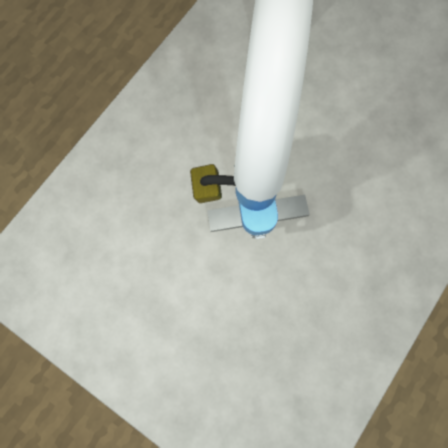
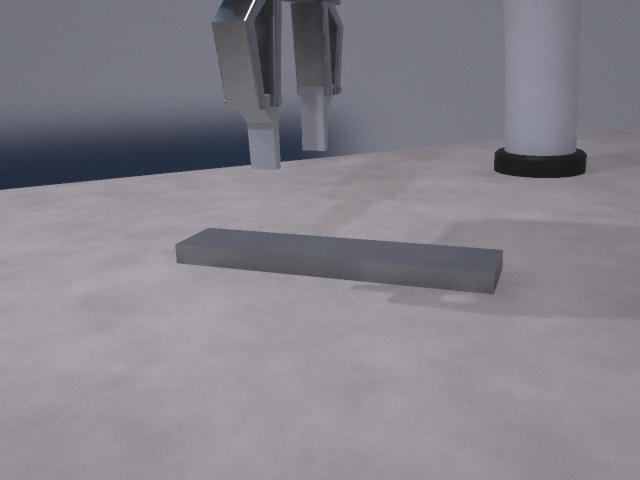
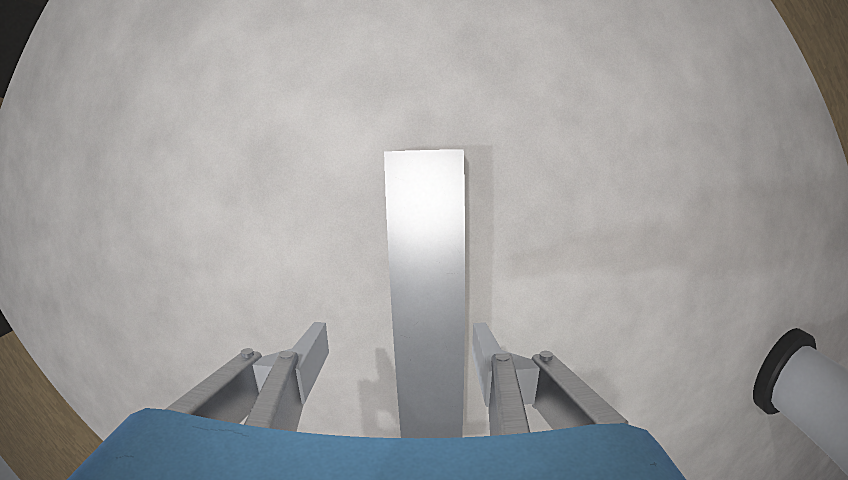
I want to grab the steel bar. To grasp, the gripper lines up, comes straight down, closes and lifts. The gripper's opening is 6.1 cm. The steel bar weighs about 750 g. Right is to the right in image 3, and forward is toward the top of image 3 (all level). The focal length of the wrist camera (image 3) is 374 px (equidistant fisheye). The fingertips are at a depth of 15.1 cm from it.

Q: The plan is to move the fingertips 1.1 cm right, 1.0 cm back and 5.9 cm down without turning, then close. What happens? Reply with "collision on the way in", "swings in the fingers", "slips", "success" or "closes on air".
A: success

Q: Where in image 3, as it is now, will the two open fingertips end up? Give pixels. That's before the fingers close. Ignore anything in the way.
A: (372, 308) and (478, 307)

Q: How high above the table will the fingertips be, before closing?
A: 0.8 cm
